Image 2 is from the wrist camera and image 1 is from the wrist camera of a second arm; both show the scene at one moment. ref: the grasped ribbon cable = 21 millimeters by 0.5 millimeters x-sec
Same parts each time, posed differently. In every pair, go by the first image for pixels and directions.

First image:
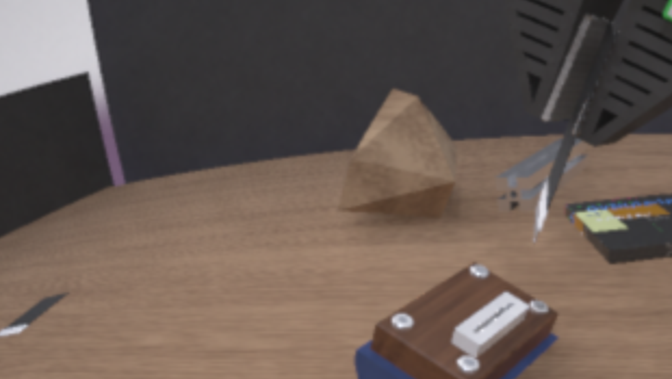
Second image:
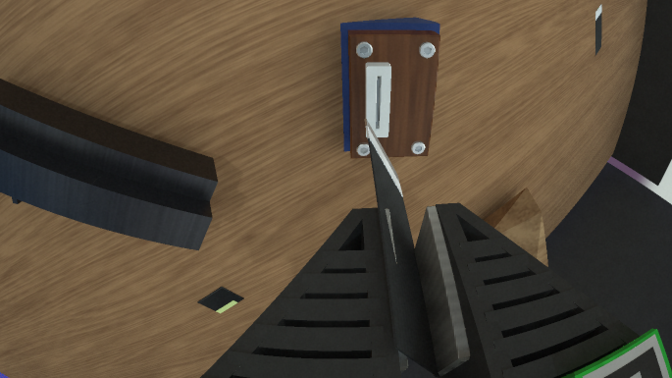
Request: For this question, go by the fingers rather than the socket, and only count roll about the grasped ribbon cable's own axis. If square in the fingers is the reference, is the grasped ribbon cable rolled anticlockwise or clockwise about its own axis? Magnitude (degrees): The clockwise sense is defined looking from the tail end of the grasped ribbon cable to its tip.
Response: 27.0 degrees anticlockwise
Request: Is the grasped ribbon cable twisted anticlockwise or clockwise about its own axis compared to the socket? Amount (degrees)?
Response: 27.0 degrees anticlockwise

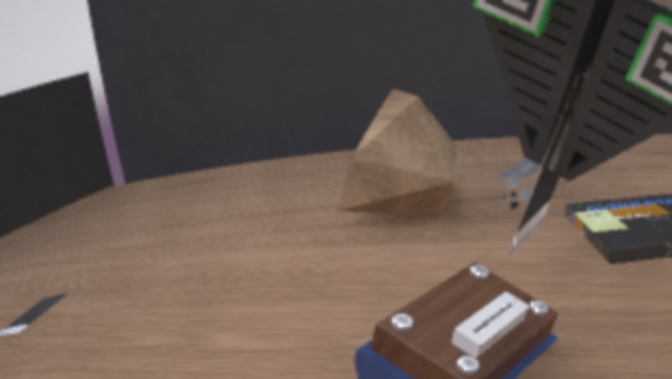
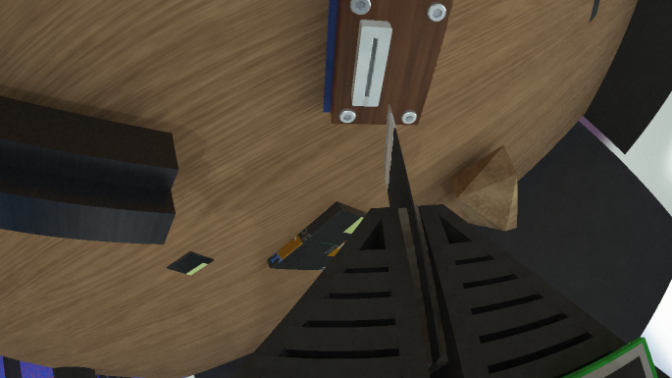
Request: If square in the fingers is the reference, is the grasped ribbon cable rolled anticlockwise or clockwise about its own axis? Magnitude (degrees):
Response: 0.0 degrees
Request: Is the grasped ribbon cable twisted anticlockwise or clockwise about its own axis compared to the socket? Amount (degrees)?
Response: 5.6 degrees anticlockwise

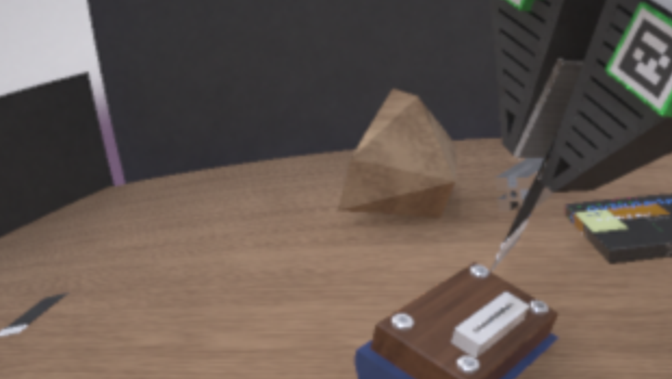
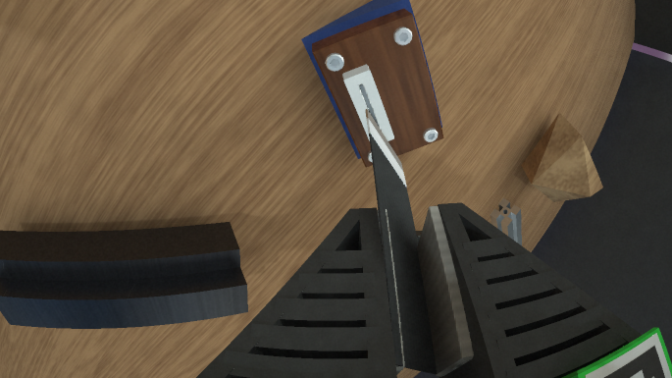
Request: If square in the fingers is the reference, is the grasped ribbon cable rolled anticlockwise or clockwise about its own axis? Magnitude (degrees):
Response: 29.5 degrees anticlockwise
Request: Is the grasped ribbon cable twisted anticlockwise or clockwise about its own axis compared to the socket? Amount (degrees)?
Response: 9.9 degrees anticlockwise

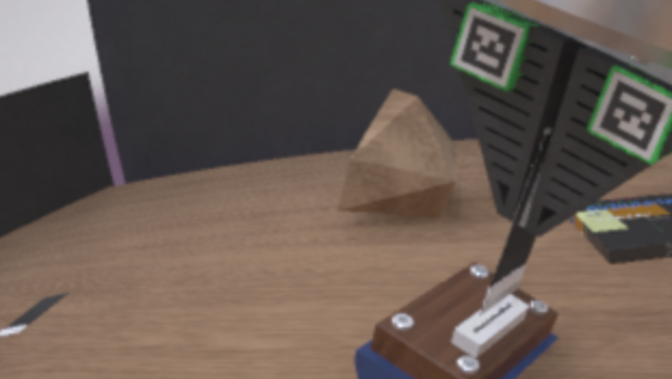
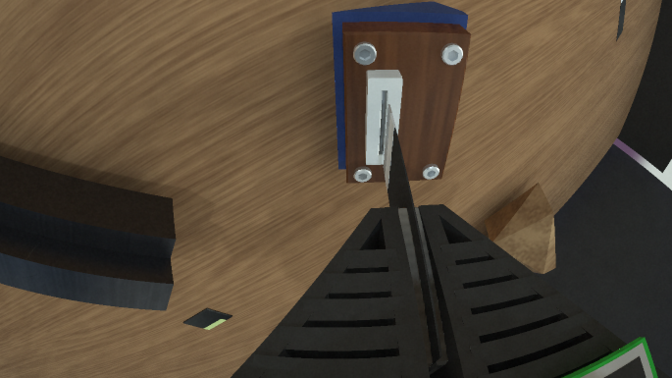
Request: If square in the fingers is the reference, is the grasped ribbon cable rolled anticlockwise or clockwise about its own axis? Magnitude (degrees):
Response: 0.0 degrees
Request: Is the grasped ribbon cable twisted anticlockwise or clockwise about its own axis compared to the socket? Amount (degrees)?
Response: 0.0 degrees

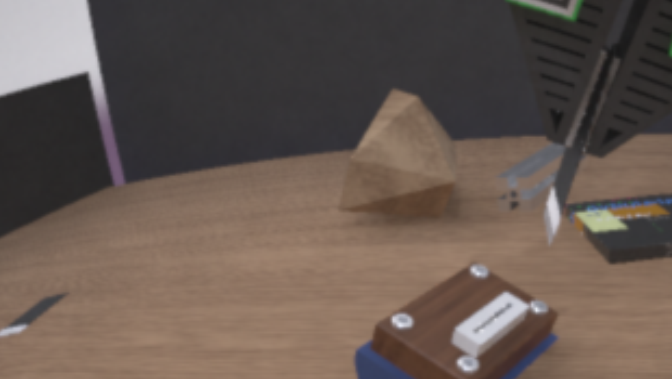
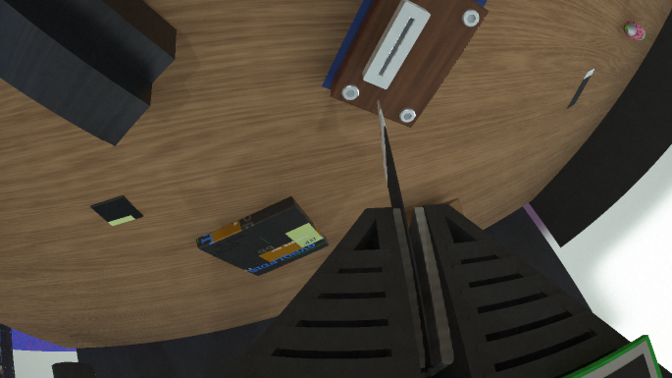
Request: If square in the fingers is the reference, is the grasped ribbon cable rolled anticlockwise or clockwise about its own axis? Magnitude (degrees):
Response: 7.0 degrees anticlockwise
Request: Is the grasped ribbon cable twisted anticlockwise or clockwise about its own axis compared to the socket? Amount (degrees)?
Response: 32.6 degrees anticlockwise

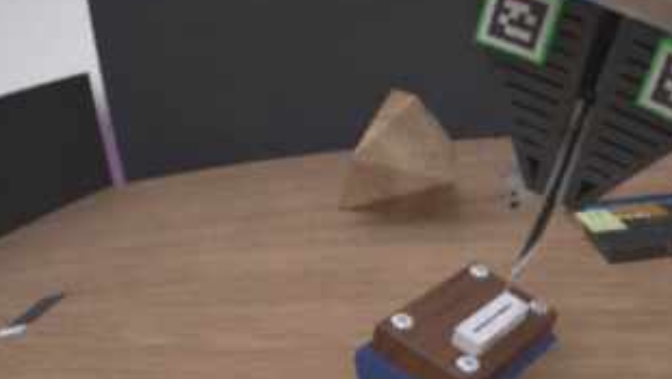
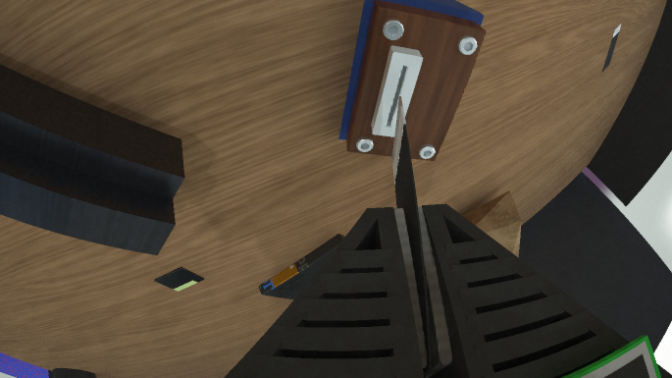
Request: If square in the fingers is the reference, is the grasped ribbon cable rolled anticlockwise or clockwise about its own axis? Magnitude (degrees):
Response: 0.2 degrees anticlockwise
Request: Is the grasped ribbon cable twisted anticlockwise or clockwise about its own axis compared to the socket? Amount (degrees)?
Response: 10.0 degrees anticlockwise
